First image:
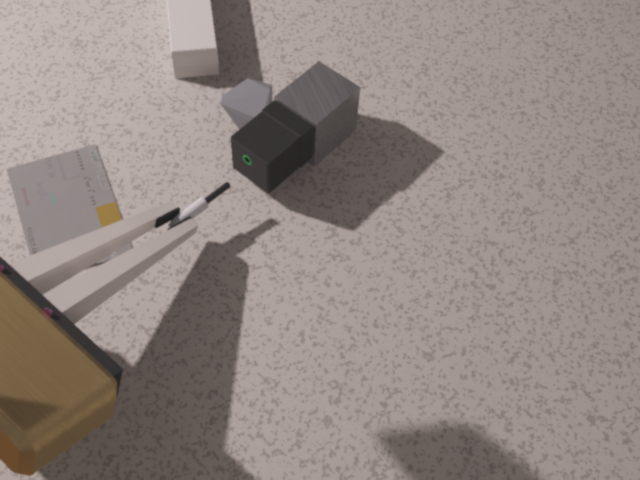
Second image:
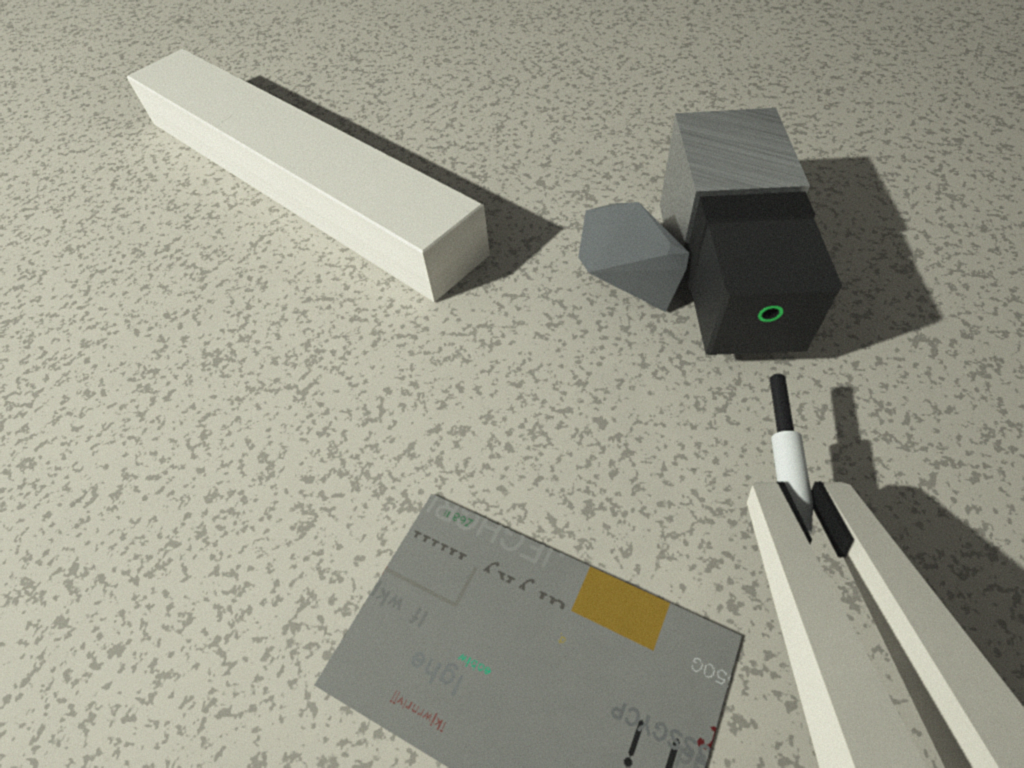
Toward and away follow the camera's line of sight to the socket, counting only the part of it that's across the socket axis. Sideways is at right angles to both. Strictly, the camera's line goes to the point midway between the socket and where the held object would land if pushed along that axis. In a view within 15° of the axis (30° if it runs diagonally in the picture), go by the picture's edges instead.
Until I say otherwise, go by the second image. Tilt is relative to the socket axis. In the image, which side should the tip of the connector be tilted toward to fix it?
Left
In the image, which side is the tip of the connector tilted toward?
Right
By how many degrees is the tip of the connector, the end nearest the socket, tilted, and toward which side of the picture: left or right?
6° to the right
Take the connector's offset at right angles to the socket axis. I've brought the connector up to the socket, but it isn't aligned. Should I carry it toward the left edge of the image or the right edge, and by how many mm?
The right edge, 3.0 mm
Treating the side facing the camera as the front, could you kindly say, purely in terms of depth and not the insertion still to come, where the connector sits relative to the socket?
Behind it
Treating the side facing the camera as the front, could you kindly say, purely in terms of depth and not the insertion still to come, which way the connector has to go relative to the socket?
Toward the front
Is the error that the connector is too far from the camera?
Yes
